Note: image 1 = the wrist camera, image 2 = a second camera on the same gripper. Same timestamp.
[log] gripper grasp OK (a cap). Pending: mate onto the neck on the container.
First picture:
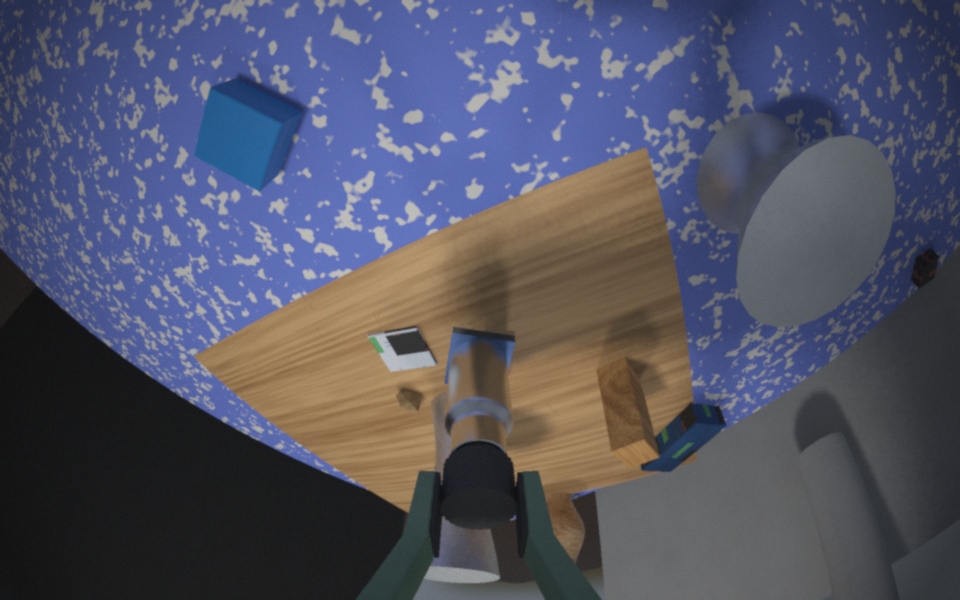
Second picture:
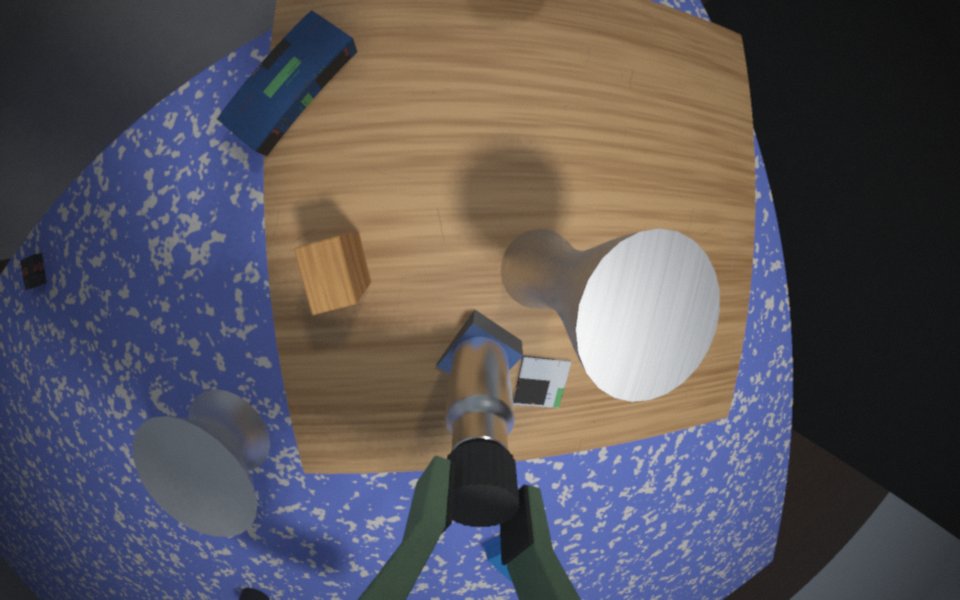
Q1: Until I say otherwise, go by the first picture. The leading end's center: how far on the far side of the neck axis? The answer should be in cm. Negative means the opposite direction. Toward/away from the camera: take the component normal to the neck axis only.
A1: +0.03
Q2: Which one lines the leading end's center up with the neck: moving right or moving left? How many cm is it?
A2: 0.00 cm
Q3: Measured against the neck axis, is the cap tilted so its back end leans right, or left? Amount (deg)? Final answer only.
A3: 0 degrees
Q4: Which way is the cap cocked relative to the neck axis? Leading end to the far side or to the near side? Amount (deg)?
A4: 0 degrees
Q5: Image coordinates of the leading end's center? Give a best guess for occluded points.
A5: (478, 468)
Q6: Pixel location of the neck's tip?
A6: (478, 459)
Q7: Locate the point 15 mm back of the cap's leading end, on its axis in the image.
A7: (478, 498)
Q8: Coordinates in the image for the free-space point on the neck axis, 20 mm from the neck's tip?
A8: (478, 498)
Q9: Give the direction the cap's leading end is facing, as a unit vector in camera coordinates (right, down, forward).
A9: [-0.01, -0.42, 0.91]
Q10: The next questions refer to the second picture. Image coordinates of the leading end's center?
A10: (480, 465)
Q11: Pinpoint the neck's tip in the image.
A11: (480, 457)
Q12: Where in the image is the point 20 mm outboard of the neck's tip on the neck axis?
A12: (480, 496)
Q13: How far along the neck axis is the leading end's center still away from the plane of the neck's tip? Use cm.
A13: 0.49 cm
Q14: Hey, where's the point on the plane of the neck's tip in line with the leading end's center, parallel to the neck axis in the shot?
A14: (480, 456)
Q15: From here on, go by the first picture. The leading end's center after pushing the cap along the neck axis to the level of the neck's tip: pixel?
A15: (478, 460)
